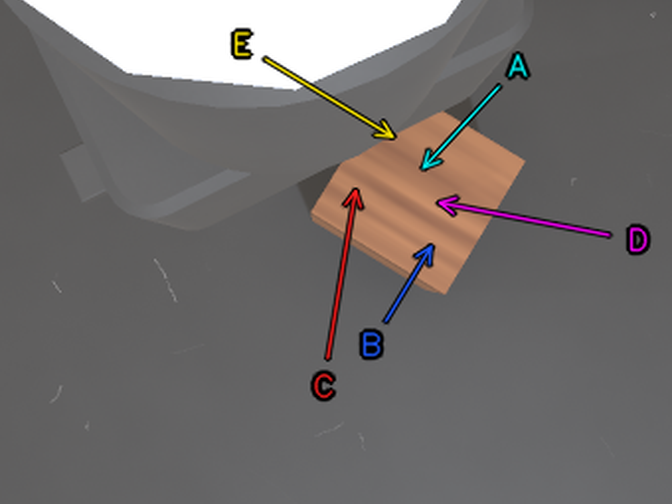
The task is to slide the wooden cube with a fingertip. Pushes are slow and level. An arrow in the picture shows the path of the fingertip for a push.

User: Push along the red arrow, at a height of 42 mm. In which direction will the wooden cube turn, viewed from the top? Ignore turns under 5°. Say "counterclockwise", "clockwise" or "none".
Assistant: clockwise
